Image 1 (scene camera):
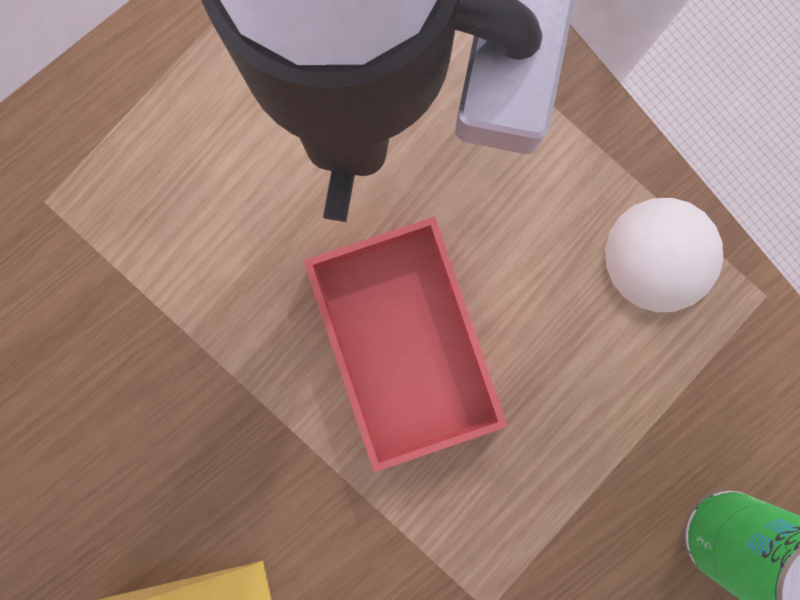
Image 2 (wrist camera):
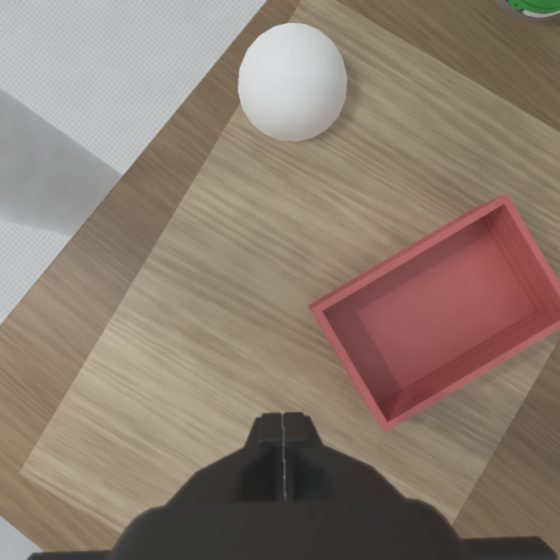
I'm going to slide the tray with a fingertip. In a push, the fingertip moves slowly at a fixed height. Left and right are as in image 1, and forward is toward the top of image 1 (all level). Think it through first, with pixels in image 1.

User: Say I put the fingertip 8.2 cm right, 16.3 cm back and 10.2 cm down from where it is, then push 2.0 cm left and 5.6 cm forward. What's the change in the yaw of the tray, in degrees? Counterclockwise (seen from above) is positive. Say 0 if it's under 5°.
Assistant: Center of mass: (404, 343)
Path: (509, 457) to (475, 361)
Looking along the push, its line passes 3.6 cm right of the center of mass.
Pushing on the right turns it counterclockwise.
Answer: 21
